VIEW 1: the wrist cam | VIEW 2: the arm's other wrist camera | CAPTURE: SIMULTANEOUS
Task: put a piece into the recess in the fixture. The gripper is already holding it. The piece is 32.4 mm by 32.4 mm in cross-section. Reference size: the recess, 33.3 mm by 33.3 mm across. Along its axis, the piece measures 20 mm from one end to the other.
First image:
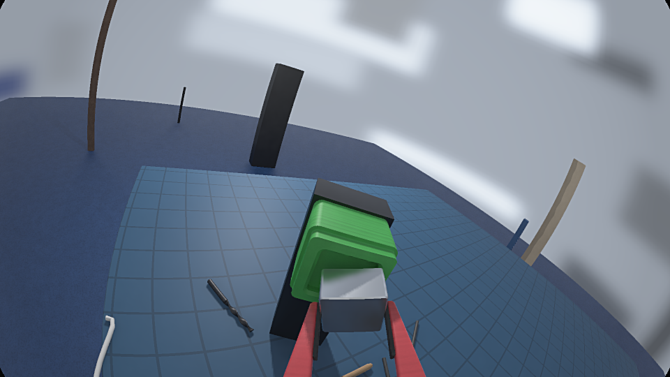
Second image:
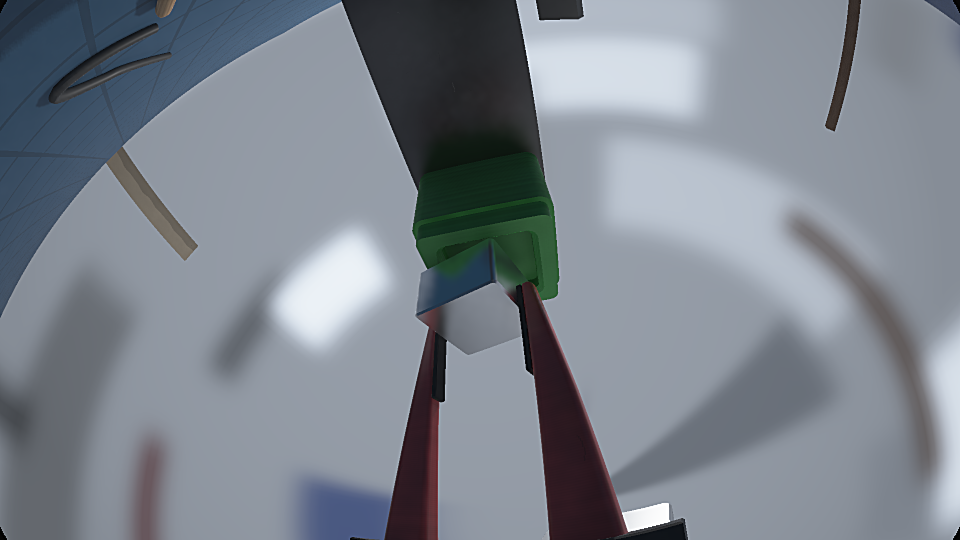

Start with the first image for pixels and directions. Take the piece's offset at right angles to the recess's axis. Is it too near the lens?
No

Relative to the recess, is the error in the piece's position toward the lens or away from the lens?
Away from the lens

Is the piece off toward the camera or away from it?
away

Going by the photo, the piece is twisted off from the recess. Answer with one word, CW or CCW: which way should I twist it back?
CW

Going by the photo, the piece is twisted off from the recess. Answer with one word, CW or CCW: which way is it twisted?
CCW

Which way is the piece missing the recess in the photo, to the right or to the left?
It's missing it to the right.

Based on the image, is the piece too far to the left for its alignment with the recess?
No

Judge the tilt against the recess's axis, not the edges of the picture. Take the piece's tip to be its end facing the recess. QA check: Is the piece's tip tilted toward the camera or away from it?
The tip is tilted 3.2° toward the camera.

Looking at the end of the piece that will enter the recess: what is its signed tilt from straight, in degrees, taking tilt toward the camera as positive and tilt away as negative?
3.2°

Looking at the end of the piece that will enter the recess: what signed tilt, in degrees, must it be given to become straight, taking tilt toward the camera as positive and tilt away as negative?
-3.2°
